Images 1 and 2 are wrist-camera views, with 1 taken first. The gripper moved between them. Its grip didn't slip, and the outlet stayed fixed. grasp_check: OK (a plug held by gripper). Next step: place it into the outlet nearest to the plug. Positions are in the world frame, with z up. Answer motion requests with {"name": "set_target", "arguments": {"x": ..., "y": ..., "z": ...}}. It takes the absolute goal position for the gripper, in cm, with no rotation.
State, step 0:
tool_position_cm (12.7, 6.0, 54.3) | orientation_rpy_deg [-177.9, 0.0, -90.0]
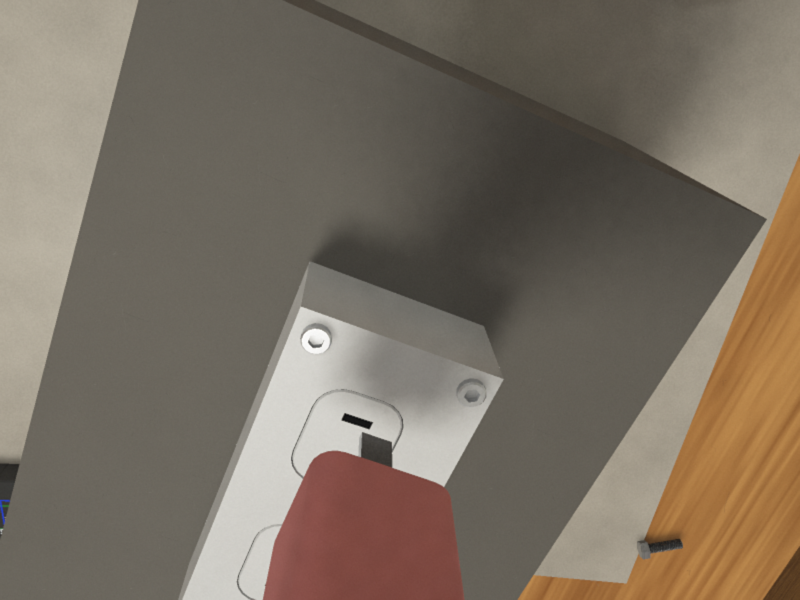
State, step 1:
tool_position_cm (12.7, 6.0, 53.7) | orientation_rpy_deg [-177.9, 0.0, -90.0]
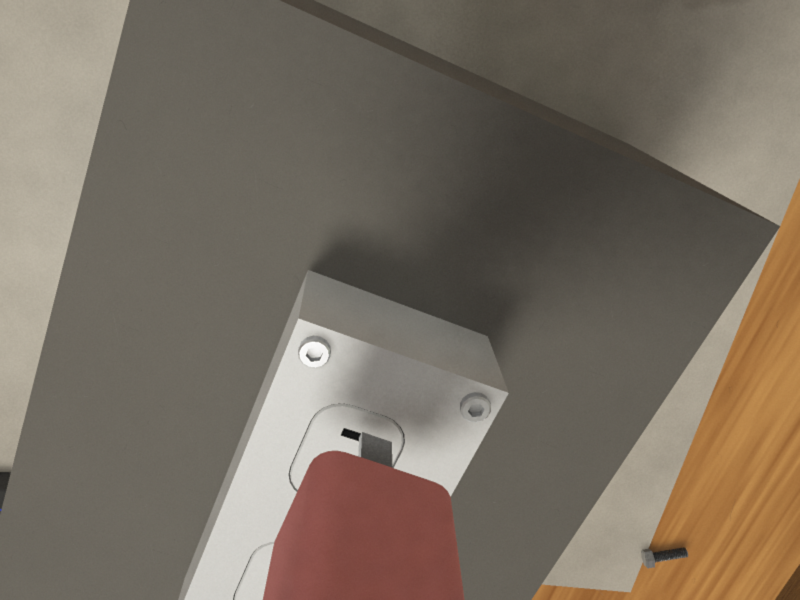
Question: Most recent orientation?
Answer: [-177.9, 0.0, -90.0]
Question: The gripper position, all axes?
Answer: (12.7, 6.0, 53.7)
